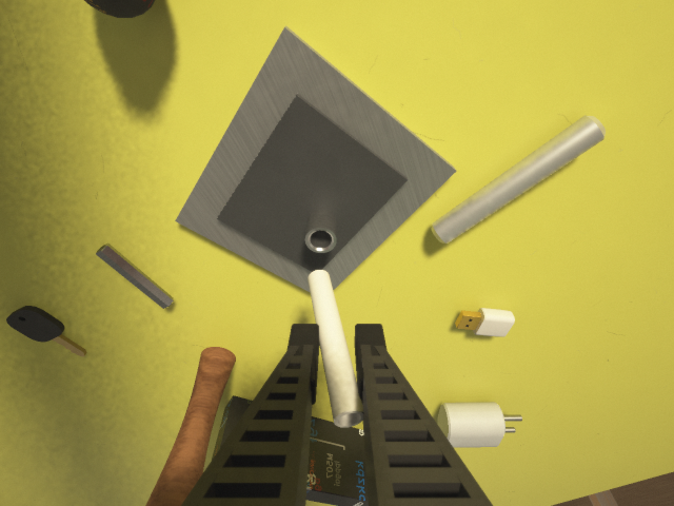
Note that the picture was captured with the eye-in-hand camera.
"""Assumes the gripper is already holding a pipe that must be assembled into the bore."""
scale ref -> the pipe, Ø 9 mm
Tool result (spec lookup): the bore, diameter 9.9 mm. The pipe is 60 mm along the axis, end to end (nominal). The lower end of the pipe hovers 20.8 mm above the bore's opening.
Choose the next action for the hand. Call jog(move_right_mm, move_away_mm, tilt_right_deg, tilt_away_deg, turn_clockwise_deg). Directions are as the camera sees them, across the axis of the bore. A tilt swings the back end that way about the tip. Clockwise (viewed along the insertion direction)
jog(-0.1, -3.9, -10, 1, 0)

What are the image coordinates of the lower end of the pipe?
[318, 278]

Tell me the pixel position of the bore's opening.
[320, 240]

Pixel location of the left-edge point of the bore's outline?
[309, 239]

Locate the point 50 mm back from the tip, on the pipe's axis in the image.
[342, 386]

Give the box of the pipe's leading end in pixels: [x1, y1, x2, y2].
[307, 269, 329, 286]

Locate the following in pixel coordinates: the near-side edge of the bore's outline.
[321, 231]

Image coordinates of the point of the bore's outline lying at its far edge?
[320, 249]

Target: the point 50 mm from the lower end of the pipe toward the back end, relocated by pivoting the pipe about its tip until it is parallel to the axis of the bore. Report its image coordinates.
[311, 390]

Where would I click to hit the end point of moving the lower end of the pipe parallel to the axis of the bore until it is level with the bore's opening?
[320, 247]
